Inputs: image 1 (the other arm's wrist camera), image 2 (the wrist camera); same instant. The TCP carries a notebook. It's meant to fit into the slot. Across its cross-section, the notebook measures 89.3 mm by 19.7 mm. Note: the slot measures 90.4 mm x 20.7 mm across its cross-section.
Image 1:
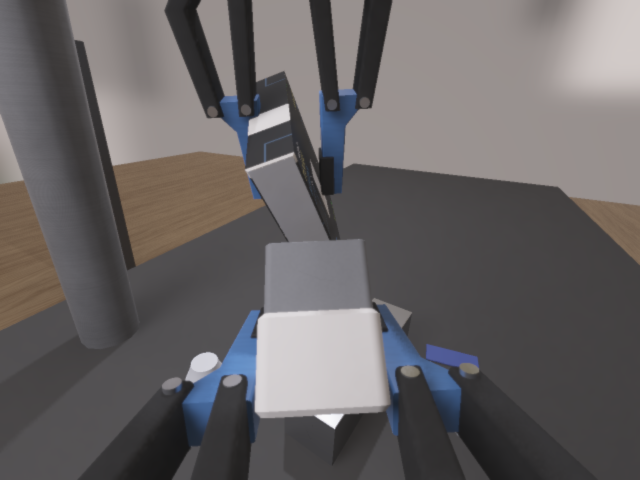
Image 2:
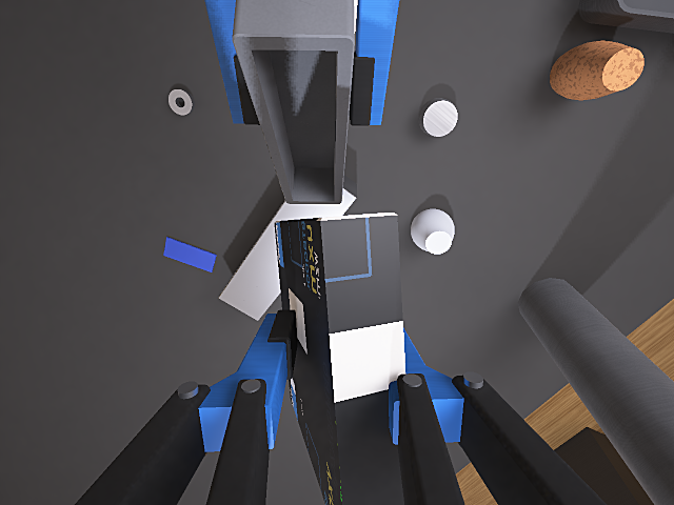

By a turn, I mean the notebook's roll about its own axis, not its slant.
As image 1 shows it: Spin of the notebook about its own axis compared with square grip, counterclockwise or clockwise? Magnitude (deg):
Counterclockwise, 16 degrees
